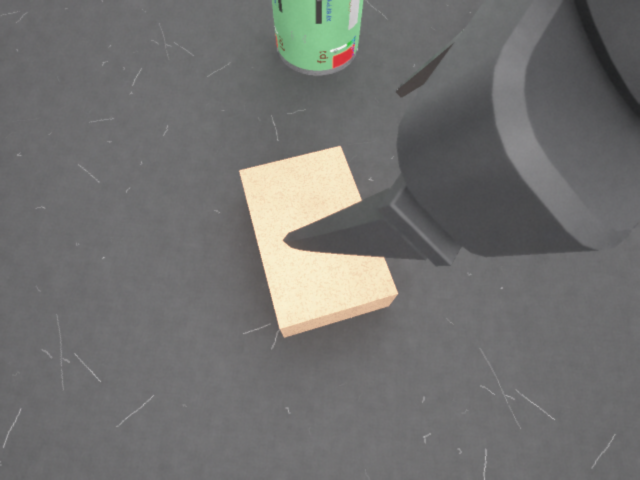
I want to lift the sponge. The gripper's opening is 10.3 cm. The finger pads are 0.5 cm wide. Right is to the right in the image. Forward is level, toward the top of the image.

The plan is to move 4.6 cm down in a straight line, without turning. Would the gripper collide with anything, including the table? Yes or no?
Yes
